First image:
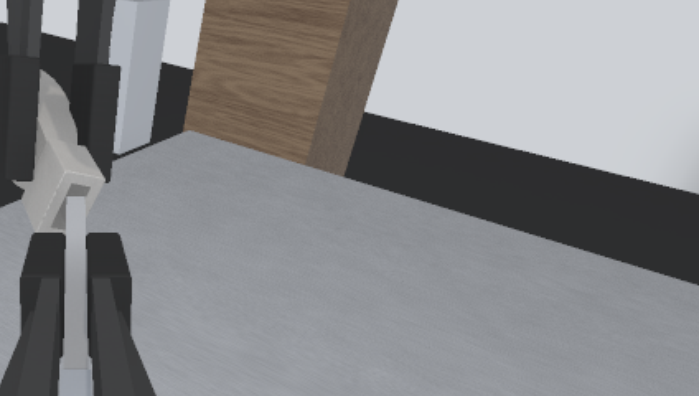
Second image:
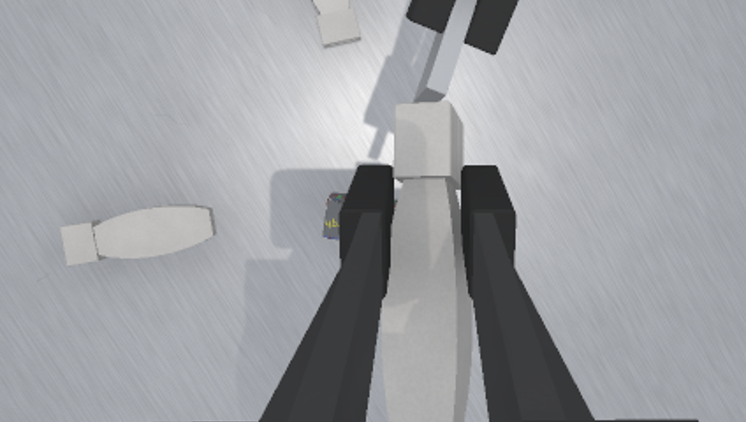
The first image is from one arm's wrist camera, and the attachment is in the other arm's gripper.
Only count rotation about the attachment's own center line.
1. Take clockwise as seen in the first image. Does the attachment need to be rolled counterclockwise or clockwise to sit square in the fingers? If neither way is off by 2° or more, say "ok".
Counterclockwise

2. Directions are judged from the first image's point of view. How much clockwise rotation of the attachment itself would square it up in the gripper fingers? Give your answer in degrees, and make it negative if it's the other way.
-10.7

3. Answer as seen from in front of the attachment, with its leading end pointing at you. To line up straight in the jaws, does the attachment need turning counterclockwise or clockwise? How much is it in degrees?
10.7° counterclockwise
